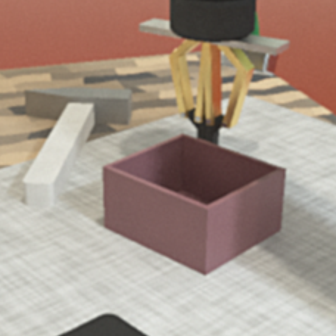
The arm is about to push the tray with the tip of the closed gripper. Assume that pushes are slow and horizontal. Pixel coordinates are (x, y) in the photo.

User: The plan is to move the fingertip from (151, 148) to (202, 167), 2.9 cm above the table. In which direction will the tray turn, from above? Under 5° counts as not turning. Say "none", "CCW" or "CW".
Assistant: CW
